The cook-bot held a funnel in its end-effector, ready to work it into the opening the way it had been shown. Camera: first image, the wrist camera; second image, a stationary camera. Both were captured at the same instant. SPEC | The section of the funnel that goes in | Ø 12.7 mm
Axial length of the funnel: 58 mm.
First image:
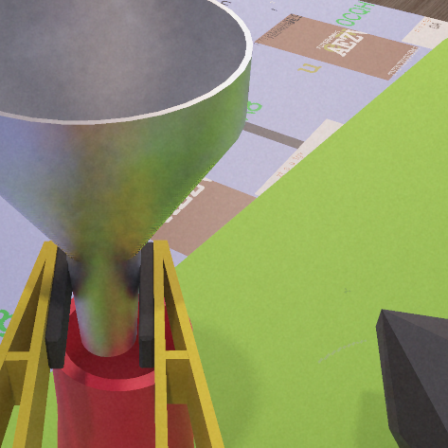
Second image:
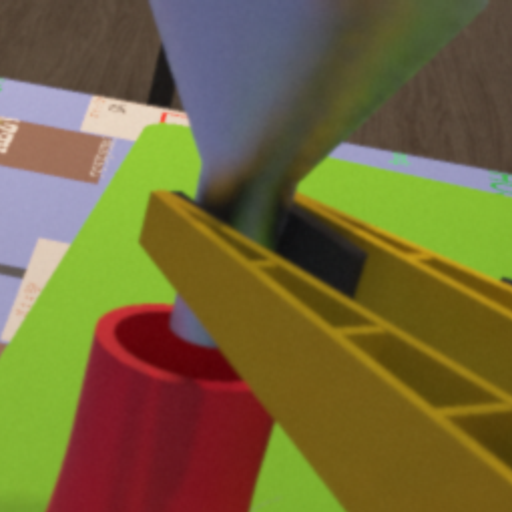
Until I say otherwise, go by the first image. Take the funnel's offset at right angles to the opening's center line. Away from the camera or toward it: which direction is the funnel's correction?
Away from the camera.

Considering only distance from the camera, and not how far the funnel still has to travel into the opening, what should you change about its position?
Move it farther from the camera

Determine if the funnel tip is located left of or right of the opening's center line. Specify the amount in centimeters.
Left, 0.23 cm
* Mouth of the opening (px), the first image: [121, 332]
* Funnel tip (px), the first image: [108, 335]
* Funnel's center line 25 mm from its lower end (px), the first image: [102, 230]
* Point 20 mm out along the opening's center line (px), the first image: [117, 255]
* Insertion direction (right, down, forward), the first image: [0.00, 0.77, 0.63]
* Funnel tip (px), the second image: [207, 331]
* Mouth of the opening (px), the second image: [193, 345]
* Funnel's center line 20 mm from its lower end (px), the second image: [245, 191]
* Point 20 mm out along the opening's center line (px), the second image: [229, 209]
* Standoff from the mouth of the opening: 0.46 cm
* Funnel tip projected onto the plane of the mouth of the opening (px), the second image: [198, 361]
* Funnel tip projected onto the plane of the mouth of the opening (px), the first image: [109, 352]

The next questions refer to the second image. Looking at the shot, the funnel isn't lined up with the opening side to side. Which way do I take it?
Left
